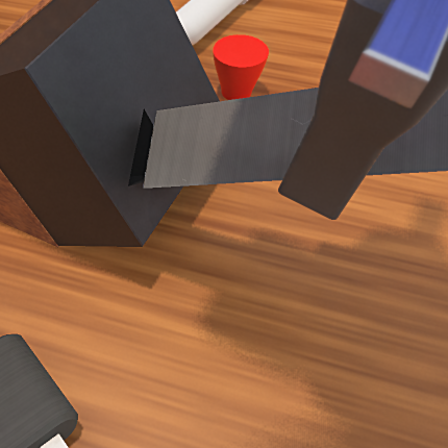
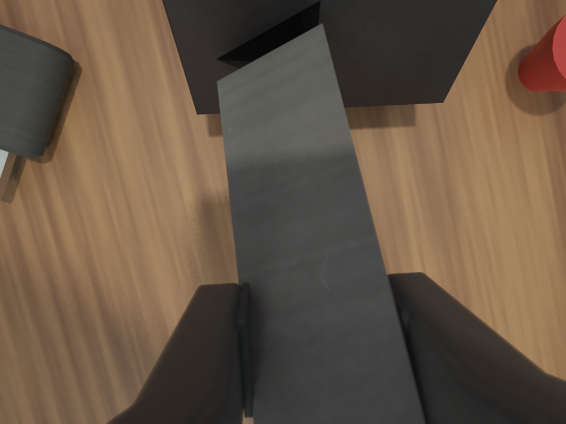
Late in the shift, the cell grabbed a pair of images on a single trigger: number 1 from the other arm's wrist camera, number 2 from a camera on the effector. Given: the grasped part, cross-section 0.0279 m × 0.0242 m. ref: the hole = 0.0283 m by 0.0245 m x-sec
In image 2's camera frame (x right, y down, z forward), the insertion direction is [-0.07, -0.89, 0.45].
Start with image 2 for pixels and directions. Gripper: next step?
Tilt the grasped part's back end 4.7° to the left and 5.1° nearer to the camera, pivoting on its tip. Move the grasped part 1 mm nearer to the camera. Then guide it straight in.
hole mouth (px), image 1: (151, 155)
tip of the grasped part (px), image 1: (160, 158)
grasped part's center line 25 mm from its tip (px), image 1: (225, 152)
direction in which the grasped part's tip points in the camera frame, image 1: [-0.82, 0.03, 0.58]
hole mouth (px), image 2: (282, 56)
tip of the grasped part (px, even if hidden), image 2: (282, 70)
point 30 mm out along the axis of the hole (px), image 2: (291, 157)
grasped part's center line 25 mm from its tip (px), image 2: (299, 159)
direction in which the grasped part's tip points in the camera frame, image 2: [-0.15, -0.92, 0.37]
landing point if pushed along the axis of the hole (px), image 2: (281, 61)
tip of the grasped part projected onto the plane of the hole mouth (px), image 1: (153, 159)
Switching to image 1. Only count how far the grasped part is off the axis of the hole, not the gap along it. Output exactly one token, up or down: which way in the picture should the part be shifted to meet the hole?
up
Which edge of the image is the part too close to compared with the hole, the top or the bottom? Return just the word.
bottom
